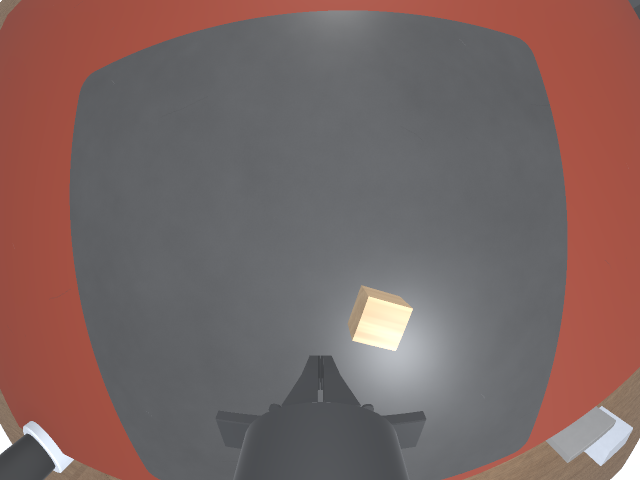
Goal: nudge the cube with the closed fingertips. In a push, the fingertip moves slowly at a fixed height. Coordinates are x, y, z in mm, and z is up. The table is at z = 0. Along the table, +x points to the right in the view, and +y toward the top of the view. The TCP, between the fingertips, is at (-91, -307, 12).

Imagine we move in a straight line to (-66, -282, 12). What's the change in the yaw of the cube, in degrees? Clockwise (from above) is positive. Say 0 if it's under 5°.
12

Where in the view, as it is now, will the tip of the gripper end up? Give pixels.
(365, 321)
